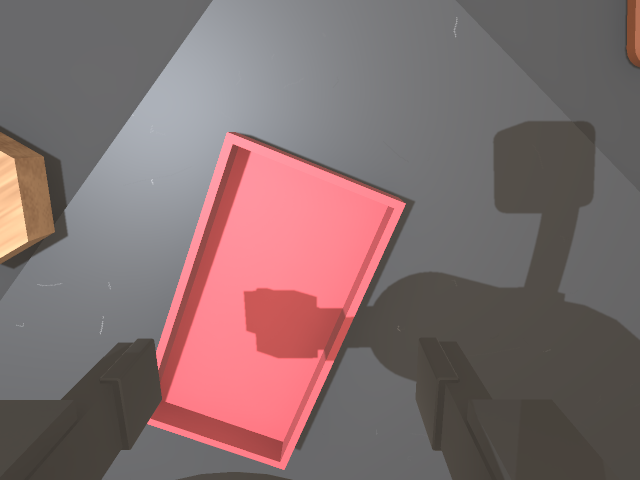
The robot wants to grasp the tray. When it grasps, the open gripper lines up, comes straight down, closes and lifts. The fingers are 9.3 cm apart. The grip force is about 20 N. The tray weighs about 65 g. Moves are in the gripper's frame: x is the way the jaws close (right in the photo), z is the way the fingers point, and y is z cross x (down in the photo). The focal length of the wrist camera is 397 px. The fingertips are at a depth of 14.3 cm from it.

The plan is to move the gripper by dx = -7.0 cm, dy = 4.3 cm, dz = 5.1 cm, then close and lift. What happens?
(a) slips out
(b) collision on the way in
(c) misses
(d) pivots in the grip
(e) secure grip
c
